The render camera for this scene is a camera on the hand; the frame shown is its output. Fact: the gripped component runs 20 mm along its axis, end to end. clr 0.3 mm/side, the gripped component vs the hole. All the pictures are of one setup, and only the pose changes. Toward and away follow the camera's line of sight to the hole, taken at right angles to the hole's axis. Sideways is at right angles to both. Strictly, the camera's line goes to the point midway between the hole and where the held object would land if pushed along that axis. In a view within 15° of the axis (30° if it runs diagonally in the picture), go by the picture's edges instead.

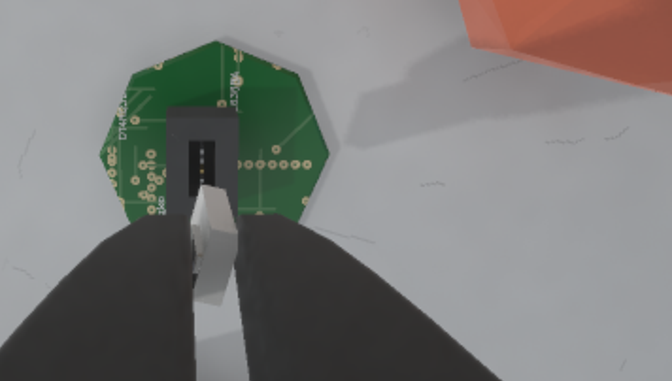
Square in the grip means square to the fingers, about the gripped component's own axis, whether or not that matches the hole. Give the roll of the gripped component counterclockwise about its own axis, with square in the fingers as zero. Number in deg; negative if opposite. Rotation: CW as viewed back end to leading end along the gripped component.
-15
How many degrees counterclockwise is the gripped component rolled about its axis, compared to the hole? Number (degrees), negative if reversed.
-15

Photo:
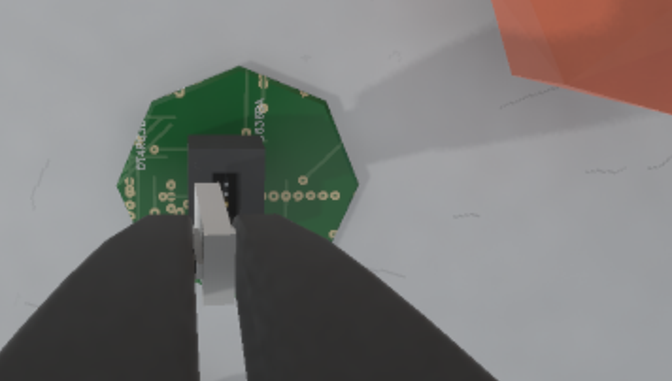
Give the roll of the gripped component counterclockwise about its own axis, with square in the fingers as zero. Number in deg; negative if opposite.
0
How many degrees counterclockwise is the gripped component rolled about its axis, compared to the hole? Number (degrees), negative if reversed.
0

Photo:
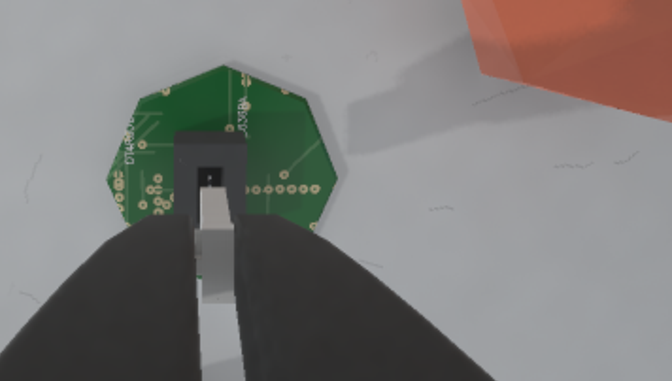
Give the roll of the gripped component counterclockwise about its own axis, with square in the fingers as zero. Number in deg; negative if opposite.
0
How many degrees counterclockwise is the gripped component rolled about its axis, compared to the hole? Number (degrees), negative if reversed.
0

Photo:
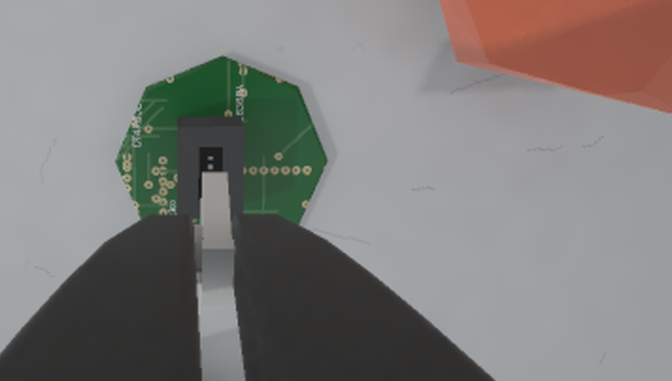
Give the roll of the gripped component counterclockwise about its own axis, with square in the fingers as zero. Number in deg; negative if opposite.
0
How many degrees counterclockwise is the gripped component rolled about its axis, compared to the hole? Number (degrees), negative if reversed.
0

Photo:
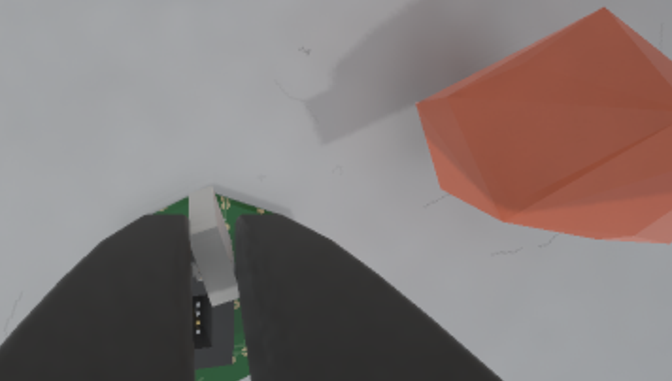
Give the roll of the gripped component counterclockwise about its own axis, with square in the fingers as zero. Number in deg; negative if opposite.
19
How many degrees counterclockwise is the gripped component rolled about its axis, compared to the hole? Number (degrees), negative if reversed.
19

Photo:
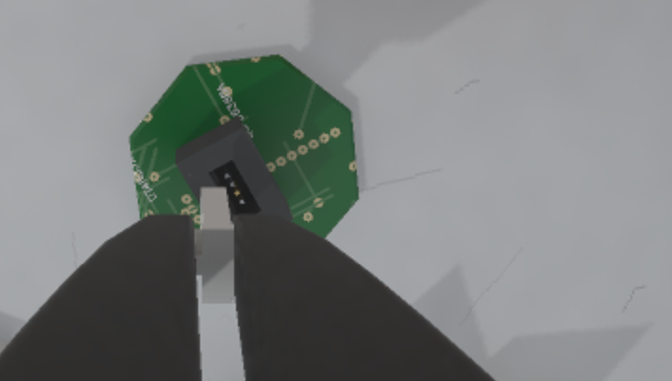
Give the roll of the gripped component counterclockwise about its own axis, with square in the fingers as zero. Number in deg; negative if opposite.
0
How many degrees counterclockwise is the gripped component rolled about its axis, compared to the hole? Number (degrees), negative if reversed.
-29

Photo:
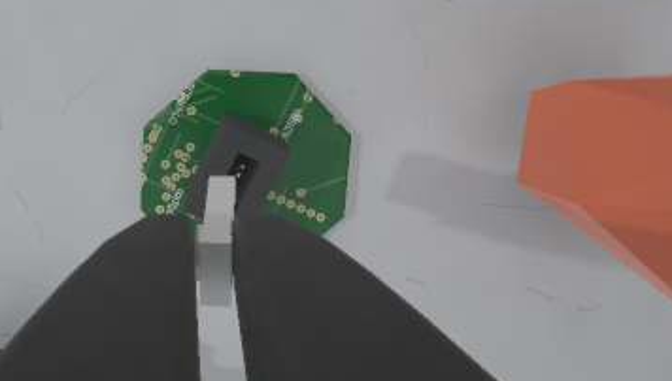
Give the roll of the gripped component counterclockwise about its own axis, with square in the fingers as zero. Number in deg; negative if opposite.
1
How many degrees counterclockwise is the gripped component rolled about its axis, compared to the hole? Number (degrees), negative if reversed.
26

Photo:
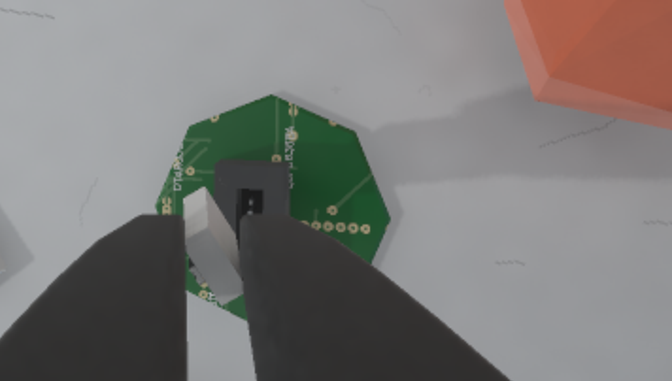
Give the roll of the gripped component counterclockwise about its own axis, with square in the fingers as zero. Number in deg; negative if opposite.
31
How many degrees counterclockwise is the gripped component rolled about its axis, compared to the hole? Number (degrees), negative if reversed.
31
